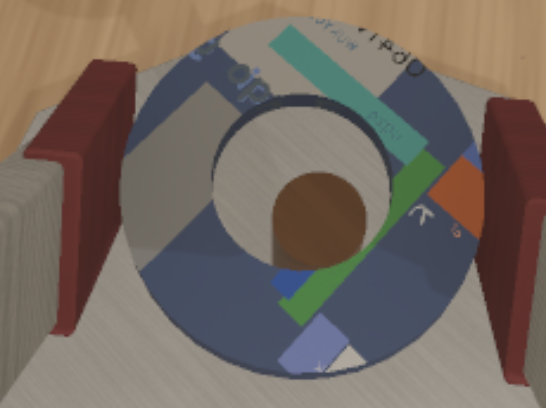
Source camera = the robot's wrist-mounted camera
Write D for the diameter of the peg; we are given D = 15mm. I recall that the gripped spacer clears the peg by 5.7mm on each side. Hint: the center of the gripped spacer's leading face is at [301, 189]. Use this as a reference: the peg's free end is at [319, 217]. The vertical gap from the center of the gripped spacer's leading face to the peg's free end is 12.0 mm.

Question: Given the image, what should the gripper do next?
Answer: It's lined up and straight, so guide it straight on.
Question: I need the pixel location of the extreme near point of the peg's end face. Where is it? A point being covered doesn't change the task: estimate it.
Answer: [314, 265]
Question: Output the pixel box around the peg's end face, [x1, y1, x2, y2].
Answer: [272, 172, 367, 265]
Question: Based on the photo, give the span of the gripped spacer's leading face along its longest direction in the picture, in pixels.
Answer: 356 px
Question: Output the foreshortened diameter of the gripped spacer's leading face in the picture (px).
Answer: 346 px
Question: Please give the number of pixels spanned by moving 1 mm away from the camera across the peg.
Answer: 6.3
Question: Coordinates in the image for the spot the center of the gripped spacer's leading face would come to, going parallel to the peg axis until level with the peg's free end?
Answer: [299, 214]
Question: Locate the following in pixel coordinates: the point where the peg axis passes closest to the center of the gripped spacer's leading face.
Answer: [323, 192]
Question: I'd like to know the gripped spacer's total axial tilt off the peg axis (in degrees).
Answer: 0°
